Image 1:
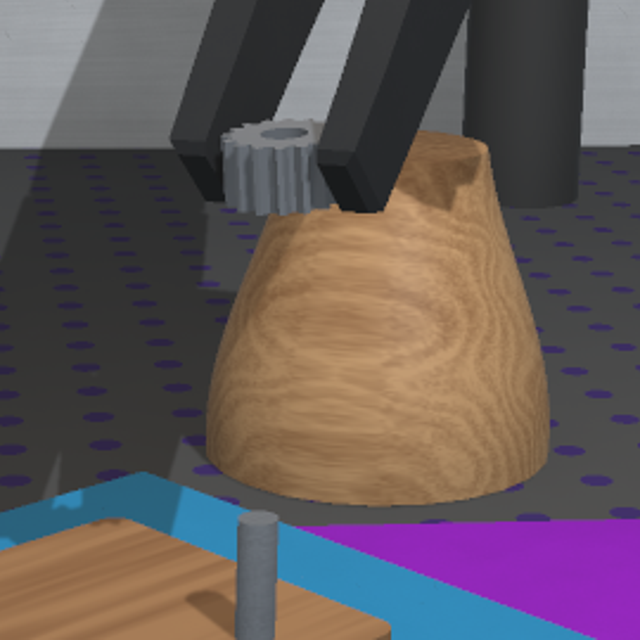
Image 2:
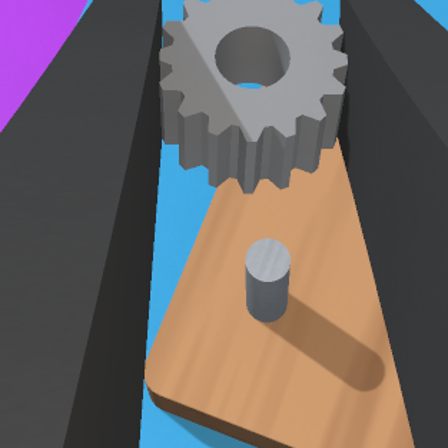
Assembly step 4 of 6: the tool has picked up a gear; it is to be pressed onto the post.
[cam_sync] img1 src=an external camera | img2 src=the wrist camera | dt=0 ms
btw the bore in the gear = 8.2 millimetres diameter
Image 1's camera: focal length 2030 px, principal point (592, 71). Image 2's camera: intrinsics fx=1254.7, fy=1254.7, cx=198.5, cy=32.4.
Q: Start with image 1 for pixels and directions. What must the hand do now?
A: Swing the gear's back end 4° to the right and 4° away from the viewer, pivoting on its lower end. Move the gear 3.3 mm to the left and 0.6 mm toward the viewer. Then slide it straight on.
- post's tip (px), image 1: (258, 518)
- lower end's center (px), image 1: (287, 198)
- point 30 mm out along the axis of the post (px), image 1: (263, 352)
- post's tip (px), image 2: (267, 259)
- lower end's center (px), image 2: (249, 112)
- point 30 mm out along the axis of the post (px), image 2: (270, 186)
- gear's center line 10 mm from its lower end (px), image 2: (252, 65)
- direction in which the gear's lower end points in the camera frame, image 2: [0.00, 0.57, 0.82]
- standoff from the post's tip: 57.4 mm
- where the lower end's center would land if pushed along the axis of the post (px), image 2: (250, 272)
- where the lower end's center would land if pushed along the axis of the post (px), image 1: (277, 516)

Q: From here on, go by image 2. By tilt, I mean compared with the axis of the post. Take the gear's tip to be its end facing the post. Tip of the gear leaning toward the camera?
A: Yes
